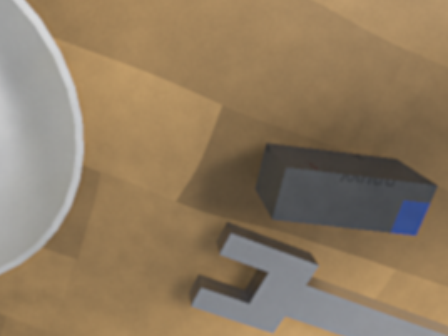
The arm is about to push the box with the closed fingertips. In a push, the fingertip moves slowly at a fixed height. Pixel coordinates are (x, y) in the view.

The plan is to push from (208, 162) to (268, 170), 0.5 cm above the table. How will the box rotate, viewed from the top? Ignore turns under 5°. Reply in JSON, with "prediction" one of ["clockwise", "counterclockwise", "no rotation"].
{"prediction": "no rotation"}
